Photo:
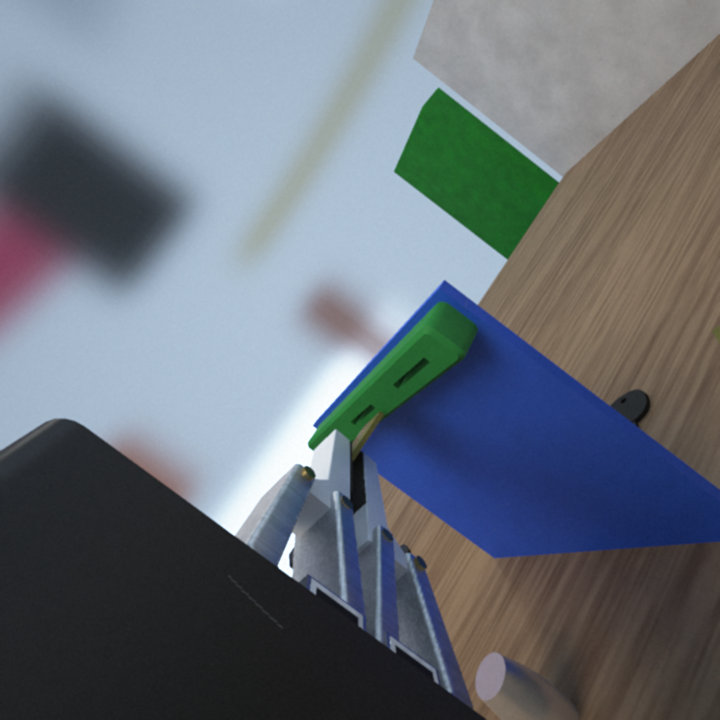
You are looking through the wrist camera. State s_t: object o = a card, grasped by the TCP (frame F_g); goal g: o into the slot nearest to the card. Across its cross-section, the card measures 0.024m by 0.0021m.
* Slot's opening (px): (362, 415)
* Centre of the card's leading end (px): (373, 421)
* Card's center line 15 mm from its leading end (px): (355, 447)
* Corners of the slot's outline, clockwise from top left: (350, 421), (370, 404), (375, 408), (355, 425)
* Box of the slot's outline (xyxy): [350, 404, 375, 425]
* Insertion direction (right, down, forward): [0.47, -0.68, 0.56]
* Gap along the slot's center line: 0.8 mm
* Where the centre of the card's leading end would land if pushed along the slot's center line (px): (374, 419)
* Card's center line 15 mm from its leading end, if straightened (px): (357, 448)
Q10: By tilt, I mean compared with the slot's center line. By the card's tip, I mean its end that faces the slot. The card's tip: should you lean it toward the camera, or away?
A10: away
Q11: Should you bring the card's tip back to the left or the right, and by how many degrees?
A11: The left, 3°
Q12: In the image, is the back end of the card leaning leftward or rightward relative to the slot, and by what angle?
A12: Leftward, 3°
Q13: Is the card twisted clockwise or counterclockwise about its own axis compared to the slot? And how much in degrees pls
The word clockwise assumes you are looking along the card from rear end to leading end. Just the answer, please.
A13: Counterclockwise, 3 degrees
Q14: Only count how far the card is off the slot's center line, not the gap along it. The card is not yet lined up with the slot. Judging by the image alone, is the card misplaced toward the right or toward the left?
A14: Toward the right
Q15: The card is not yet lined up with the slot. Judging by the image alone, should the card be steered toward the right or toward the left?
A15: Toward the left
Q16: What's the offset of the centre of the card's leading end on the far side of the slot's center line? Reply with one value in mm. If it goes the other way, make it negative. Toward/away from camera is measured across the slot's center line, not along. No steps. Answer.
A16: -2.4
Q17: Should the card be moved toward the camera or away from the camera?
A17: away from the camera
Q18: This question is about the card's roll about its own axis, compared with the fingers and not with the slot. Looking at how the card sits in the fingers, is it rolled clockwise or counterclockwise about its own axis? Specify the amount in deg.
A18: Counterclockwise, 14 degrees
